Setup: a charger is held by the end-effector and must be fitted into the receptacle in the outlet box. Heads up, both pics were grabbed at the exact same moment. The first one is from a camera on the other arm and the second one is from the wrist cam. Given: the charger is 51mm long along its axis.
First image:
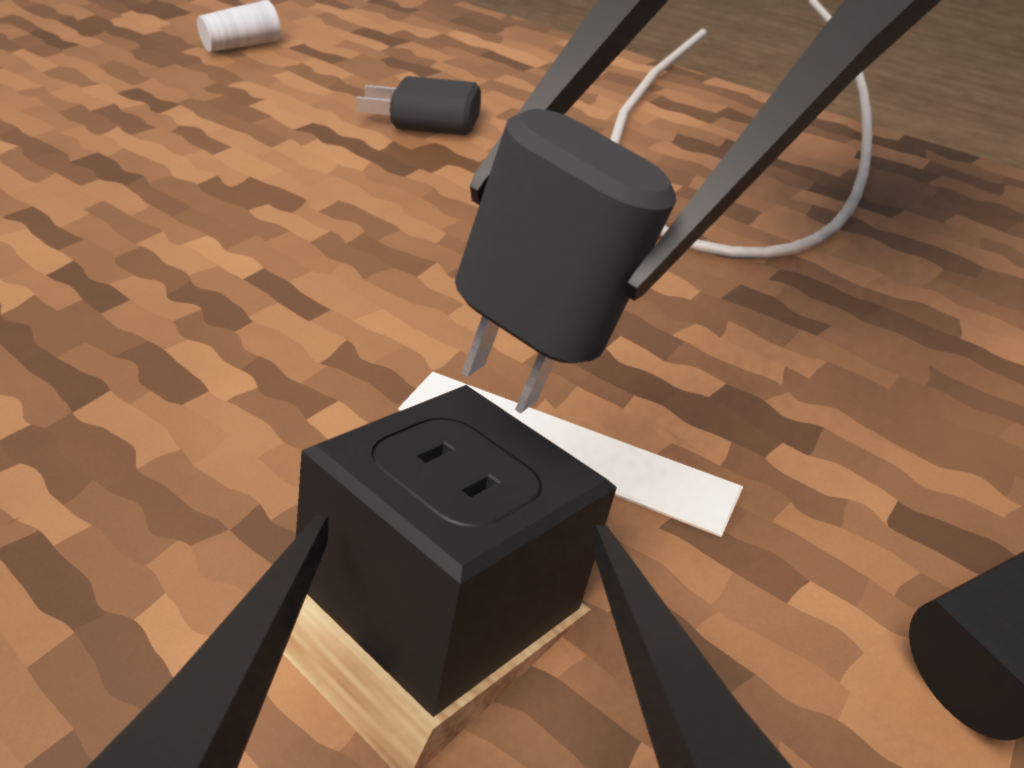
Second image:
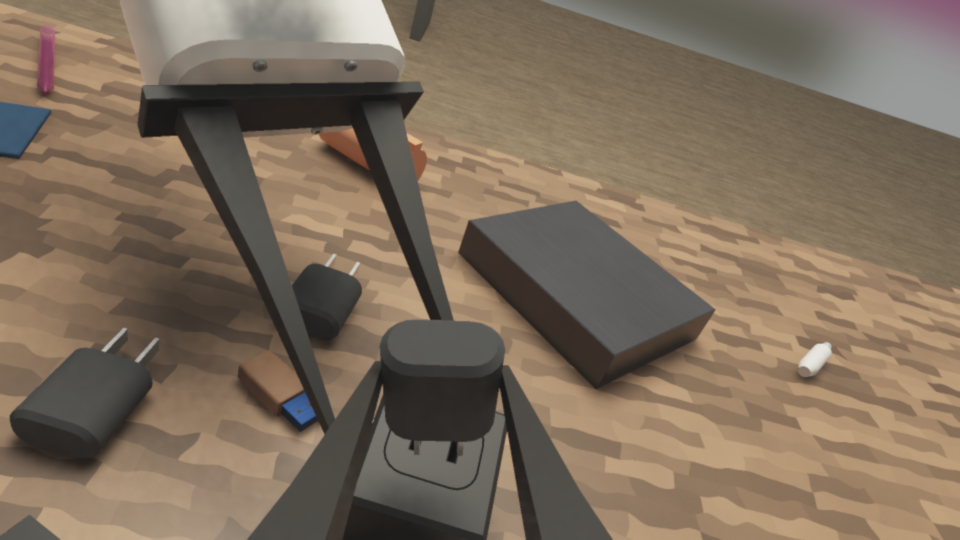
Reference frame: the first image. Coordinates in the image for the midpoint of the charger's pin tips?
[499, 388]

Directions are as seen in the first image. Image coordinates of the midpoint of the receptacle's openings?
[457, 467]

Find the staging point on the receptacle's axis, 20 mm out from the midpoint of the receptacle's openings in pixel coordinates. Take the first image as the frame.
[472, 381]

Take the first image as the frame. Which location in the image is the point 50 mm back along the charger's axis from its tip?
[593, 154]

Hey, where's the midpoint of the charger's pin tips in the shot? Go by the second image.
[438, 446]

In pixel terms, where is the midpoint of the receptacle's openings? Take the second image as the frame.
[435, 445]

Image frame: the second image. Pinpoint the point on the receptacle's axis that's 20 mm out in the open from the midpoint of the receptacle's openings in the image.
[447, 416]

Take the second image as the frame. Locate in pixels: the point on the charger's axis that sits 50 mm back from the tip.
[442, 345]

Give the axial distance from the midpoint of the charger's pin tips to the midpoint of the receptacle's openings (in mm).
15.9 mm

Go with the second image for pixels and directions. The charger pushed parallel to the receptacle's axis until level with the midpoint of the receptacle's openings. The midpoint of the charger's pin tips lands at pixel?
[428, 468]

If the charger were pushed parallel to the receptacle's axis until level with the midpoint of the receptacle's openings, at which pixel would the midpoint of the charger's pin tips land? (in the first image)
[485, 454]

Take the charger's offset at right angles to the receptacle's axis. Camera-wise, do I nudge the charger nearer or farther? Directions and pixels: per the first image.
nearer

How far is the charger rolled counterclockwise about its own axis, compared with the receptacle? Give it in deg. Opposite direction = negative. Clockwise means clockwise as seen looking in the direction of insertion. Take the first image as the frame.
12

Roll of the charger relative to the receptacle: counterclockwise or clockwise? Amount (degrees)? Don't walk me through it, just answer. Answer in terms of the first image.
Counterclockwise, 12°

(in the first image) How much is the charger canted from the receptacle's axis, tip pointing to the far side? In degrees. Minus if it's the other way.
7

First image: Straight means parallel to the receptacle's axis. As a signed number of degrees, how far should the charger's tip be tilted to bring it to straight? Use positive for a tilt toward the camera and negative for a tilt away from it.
+7°

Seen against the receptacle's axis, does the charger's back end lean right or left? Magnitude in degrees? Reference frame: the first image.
Right, 8°

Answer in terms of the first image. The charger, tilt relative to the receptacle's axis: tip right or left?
Left
